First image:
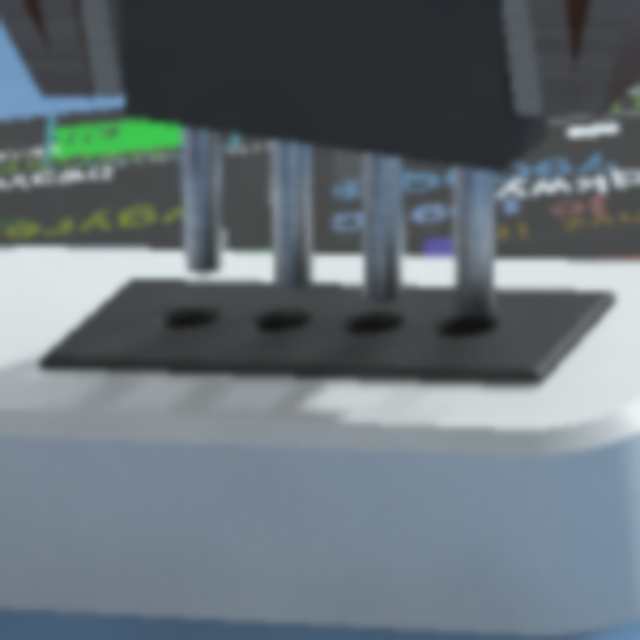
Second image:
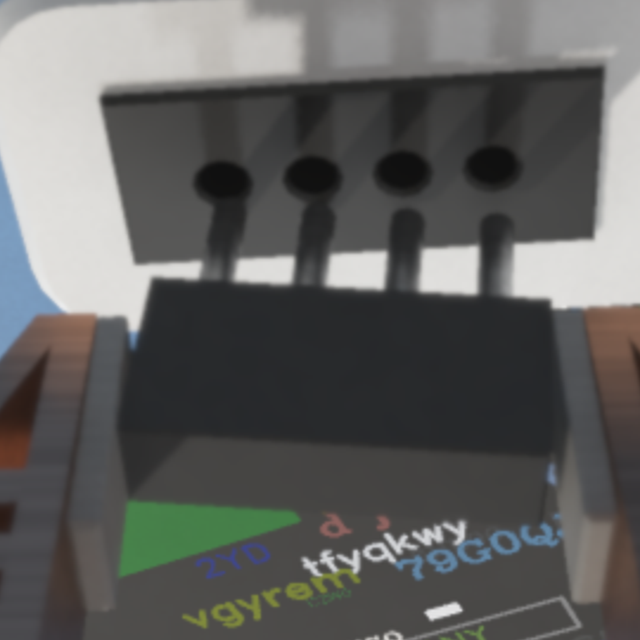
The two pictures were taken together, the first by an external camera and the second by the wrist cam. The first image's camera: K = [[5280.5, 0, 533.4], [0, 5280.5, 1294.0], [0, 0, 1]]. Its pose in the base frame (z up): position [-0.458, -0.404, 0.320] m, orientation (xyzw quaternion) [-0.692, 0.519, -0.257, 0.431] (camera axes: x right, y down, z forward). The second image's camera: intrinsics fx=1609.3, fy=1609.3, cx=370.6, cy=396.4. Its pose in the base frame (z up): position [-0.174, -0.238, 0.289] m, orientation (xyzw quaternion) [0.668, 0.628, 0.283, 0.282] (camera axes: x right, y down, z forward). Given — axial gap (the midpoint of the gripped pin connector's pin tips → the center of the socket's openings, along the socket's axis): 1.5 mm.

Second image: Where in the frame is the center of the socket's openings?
(357, 176)

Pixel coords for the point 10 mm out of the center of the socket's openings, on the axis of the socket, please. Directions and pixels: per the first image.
(312, 202)

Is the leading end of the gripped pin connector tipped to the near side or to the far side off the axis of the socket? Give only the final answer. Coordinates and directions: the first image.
Far side

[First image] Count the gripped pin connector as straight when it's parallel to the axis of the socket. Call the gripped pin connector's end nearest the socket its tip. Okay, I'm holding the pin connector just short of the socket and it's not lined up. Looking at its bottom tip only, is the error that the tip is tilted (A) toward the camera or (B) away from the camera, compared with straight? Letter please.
B

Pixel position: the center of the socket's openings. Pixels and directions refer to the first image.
(326, 322)

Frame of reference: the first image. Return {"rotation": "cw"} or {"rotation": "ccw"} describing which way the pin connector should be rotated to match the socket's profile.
{"rotation": "ccw"}

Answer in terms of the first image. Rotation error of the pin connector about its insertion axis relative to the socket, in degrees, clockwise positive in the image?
+3

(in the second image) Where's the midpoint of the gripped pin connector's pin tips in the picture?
(363, 218)

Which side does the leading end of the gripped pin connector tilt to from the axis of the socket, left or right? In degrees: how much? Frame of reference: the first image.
Left, 5 degrees

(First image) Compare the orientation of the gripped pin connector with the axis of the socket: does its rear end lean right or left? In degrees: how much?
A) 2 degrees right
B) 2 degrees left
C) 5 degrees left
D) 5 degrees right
D

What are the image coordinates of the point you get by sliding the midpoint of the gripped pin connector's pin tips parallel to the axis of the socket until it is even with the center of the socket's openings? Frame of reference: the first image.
(340, 306)

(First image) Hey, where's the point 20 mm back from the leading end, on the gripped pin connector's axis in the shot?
(334, 47)

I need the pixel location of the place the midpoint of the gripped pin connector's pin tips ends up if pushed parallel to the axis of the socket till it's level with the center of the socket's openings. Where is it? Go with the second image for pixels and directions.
(362, 207)

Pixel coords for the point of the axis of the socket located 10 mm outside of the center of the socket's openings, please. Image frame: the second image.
(360, 252)

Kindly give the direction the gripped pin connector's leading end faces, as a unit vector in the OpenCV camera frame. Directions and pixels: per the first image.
[0.00, 0.85, 0.52]

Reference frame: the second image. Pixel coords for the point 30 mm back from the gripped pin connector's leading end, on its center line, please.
(332, 476)

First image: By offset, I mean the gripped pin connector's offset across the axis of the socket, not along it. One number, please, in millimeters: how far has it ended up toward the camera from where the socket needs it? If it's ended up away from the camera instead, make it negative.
-3.5 mm

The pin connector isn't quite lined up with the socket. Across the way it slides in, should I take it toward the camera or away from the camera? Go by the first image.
toward

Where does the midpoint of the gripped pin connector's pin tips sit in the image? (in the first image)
(338, 288)
